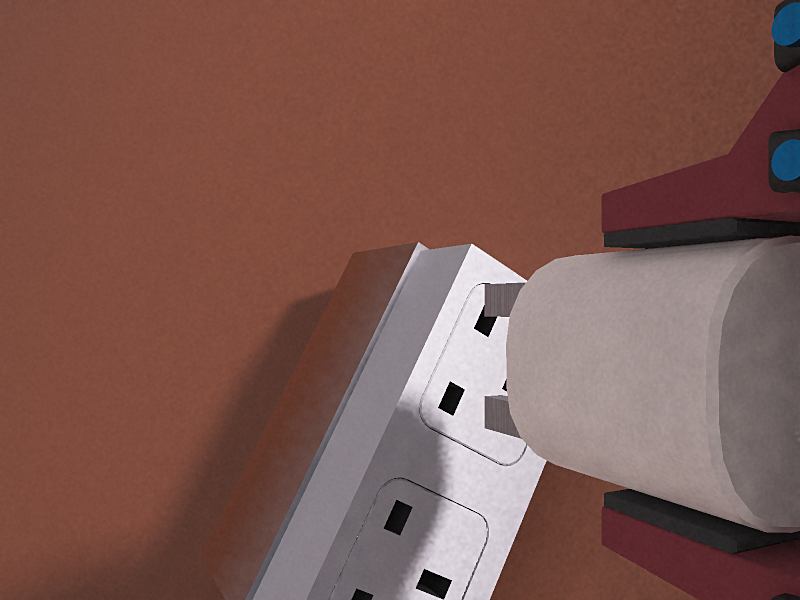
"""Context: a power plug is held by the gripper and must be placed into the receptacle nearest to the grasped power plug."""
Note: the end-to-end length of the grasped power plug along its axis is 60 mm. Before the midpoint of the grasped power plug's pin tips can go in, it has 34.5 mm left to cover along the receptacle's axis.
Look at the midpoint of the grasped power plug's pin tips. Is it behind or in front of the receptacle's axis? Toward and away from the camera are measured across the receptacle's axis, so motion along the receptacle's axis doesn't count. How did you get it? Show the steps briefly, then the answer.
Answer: Leading end at (530,354), receptacle at (497,375)
Gap along the axis ≈ 34.5 mm
Pushed straight in, it lands at (446,344)
Its miss has a component of 54.4 px toward the viewer
Scale that way ≈ 3.36 px/mm
Offset = 54.4 / 3.36 = 16.2 mm
So: in front
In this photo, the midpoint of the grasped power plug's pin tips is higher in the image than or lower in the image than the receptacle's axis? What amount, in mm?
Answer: 5.8 mm higher
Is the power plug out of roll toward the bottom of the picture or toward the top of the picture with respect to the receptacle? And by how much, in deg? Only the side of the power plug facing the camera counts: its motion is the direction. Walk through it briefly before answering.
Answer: Across its leading end, its midline runs from (530,284) to (530,423)
Matched to the receptacle, that would run from (556,293) to (503,417)
So it's rolled about 28° toward the bottom of the picture
So: 28° down
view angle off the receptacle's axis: 34°
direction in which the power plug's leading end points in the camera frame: [-0.44, 0.01, 0.90]
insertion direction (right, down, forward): [-0.44, 0.00, 0.90]
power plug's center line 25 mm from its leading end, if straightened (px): (618,363)
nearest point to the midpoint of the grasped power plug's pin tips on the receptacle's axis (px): (588,390)
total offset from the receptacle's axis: 17.2 mm
